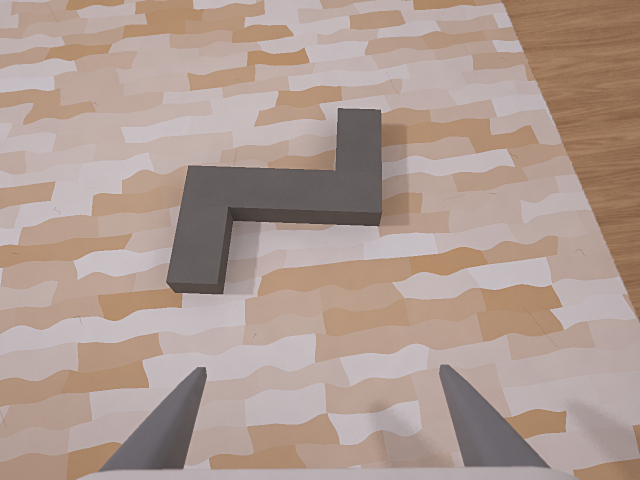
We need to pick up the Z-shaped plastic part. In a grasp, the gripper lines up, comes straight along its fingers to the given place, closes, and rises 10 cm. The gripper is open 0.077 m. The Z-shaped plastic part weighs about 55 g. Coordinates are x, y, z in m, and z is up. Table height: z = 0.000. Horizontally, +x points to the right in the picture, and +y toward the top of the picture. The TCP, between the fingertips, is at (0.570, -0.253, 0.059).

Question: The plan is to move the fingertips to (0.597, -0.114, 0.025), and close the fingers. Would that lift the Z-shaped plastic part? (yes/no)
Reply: no

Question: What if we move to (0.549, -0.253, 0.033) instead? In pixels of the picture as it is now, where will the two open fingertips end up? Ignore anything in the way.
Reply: (167, 384) and (370, 382)
